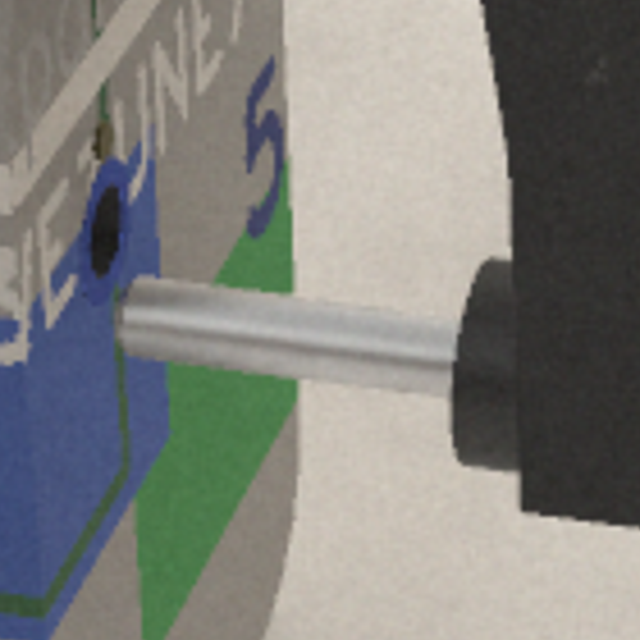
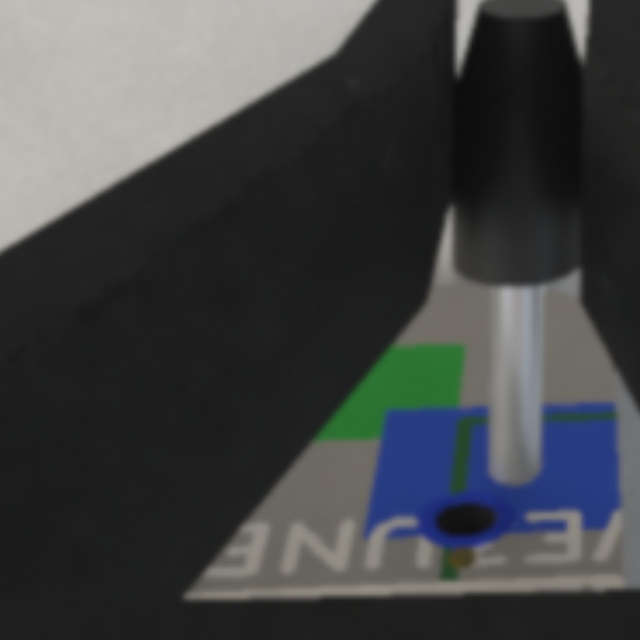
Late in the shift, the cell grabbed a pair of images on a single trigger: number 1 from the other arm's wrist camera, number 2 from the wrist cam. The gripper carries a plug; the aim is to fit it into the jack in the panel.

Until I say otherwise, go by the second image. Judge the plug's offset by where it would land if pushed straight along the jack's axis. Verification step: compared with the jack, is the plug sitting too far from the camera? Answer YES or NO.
YES
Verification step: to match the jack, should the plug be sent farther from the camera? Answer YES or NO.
NO
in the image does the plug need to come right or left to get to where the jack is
left
